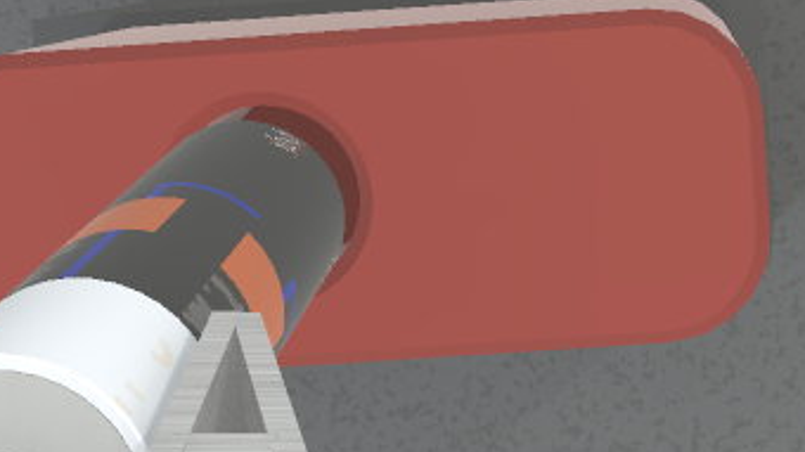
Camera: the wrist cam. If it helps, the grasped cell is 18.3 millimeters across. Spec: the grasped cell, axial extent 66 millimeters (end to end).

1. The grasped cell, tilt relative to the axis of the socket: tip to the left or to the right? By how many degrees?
0°
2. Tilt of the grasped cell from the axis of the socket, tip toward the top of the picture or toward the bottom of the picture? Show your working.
Tip at x=247, y=215
50 mm back along its center line: x=84, y=410
If it were straight, that would be at x=83, y=333
The difference has a component of 78.5 px toward the bottom of the picture
At about 14.63 px/mm, that's 78.5 / 14.63 = 5.4 mm
Its tail end leans asin(5.4 / 50) = 6° that way, so its tip points toward the top of the picture
=> Up
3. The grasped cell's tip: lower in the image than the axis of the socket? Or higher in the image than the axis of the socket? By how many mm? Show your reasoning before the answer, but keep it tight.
Tip at x=247, y=215, socket at x=263, y=201
Gap along the axis ≈ 30.0 mm
Pushed straight in, it lands at x=308, y=172
Its miss has a component of 28.9 px toward the top of the picture
Scale that way ≈ 9.09 px/mm
Offset = 28.9 / 9.09 = 3.2 mm
=> Higher, 3.2 mm
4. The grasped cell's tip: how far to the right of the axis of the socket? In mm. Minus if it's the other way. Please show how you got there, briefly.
Tip at x=247, y=215, socket at x=263, y=201
Gap along the axis ≈ 30.0 mm
Pushed straight in, it lands at x=308, y=172
Its miss has a component of 45.4 px to the right
Scale that way ≈ 9.13 px/mm
Offset = 45.4 / 9.13 = 5.0 mm
=> 5.0
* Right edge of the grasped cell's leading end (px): x=345, y=216
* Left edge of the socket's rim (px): x=169, y=200
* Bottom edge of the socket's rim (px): x=265, y=293
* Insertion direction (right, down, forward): [0.03, -0.12, 0.99]
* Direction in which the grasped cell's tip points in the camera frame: [0.03, -0.22, 0.97]
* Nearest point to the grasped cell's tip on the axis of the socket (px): x=195, y=249
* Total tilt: 6°
